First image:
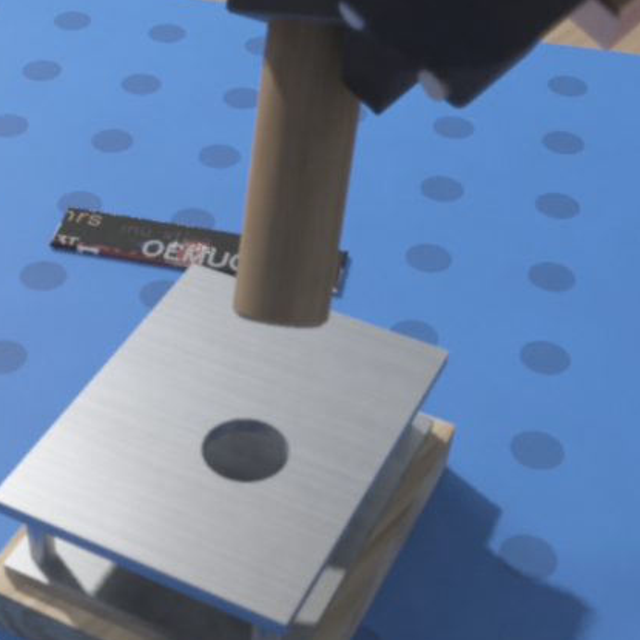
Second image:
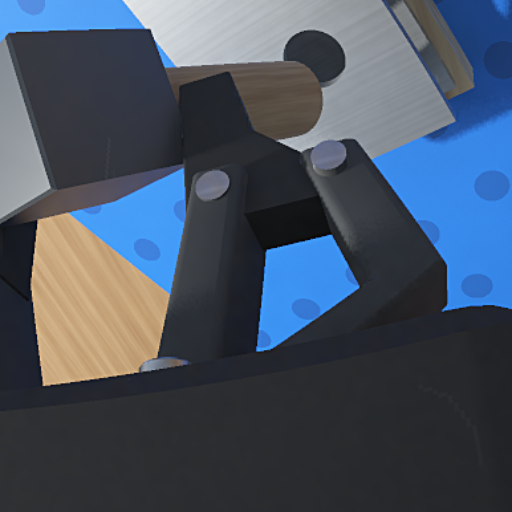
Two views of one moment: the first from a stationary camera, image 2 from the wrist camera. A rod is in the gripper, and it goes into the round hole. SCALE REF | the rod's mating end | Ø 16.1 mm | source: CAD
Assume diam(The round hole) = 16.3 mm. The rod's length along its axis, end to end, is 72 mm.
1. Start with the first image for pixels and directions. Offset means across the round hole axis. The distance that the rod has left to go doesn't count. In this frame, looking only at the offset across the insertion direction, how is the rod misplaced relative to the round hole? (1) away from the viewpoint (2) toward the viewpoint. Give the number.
1
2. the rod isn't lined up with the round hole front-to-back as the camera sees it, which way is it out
back, away from the camera
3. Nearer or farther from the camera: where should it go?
nearer
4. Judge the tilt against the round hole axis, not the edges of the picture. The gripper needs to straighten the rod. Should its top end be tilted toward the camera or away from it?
toward
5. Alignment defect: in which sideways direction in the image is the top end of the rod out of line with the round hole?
Right
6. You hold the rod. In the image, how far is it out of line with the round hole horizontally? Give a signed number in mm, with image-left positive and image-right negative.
-4.4 mm
